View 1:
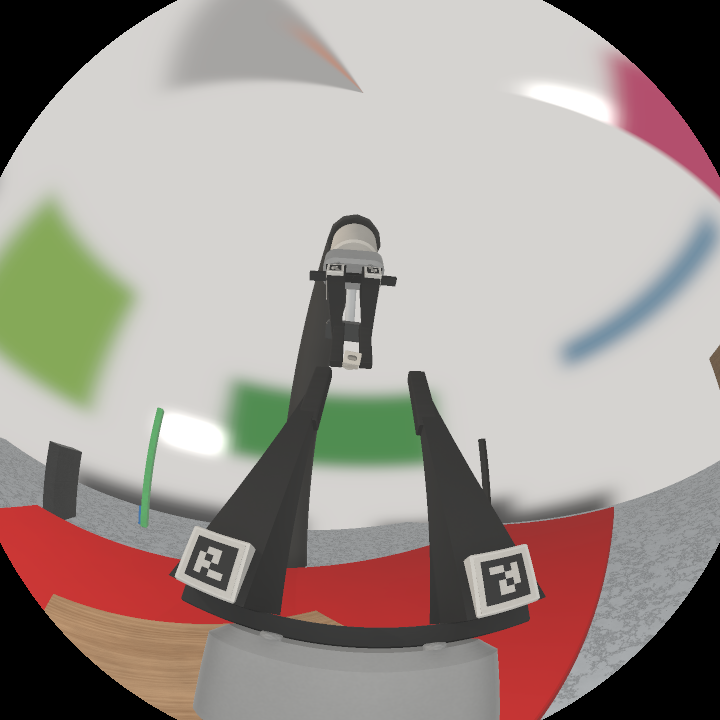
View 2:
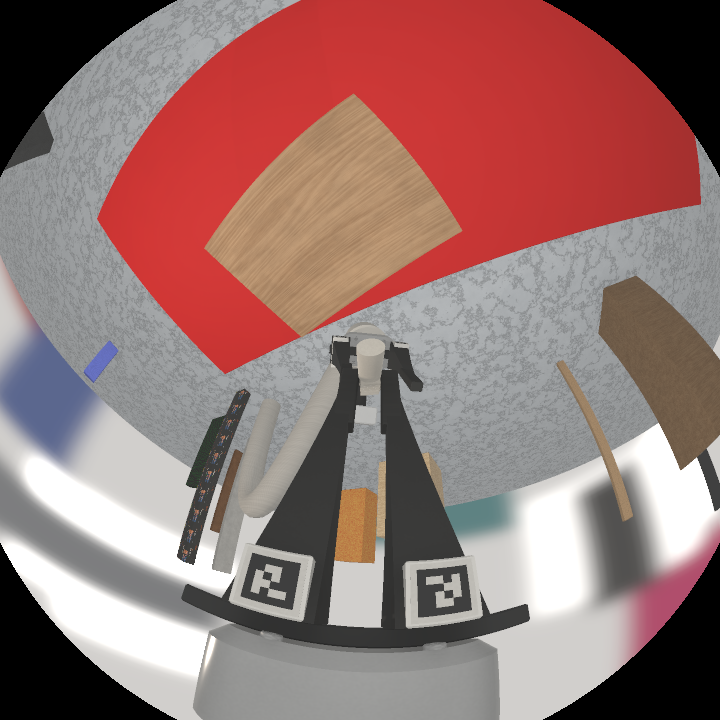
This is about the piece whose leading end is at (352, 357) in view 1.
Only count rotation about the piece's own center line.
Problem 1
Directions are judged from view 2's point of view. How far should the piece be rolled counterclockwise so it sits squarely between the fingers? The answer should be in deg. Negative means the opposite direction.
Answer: -8
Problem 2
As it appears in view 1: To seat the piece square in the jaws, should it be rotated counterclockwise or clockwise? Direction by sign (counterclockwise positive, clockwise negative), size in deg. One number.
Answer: 8
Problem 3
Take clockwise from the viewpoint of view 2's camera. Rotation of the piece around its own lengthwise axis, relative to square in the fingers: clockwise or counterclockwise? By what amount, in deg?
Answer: Counterclockwise, 8°
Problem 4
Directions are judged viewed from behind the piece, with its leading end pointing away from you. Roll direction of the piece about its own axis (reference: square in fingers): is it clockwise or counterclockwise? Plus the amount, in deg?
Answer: Counterclockwise, 8°
